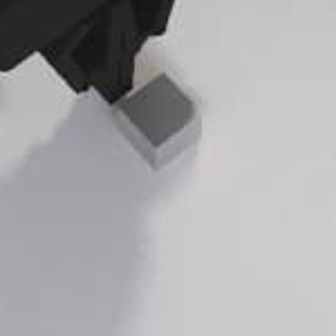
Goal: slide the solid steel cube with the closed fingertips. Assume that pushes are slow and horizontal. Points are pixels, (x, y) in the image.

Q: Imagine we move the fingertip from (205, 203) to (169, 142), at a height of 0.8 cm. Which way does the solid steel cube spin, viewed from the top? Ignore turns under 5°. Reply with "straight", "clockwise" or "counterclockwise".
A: straight
